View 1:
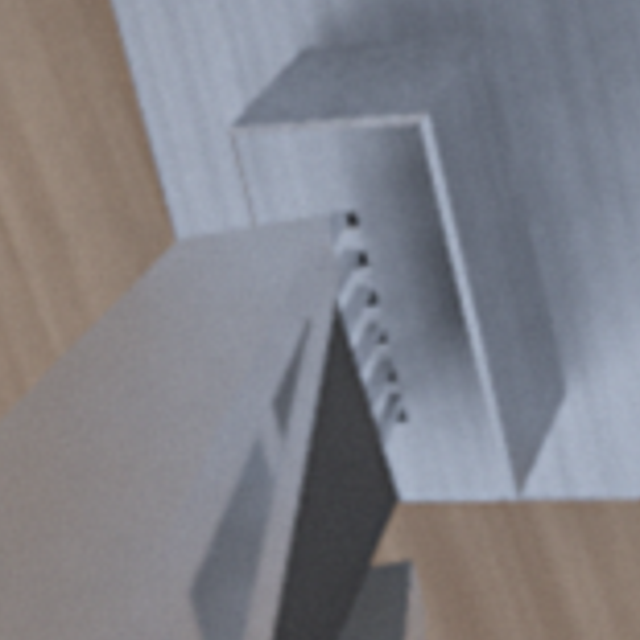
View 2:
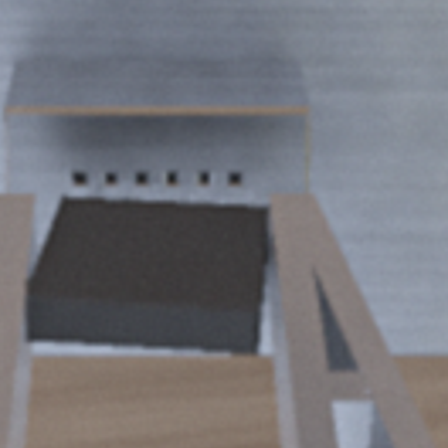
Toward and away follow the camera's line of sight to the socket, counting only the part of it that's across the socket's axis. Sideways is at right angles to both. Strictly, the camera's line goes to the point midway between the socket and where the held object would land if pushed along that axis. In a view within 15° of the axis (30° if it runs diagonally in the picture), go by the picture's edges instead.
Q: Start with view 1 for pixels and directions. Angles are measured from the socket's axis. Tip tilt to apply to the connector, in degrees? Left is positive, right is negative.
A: -4.4°
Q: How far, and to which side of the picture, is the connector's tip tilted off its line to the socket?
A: 4.4° to the left
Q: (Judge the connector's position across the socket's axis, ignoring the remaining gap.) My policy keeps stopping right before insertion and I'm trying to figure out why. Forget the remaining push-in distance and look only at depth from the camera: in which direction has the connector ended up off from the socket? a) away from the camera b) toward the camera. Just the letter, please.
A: b
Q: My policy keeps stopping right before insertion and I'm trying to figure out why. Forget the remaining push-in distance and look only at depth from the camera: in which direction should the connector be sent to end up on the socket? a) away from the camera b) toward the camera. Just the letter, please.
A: a
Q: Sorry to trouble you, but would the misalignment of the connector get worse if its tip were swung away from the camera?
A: No
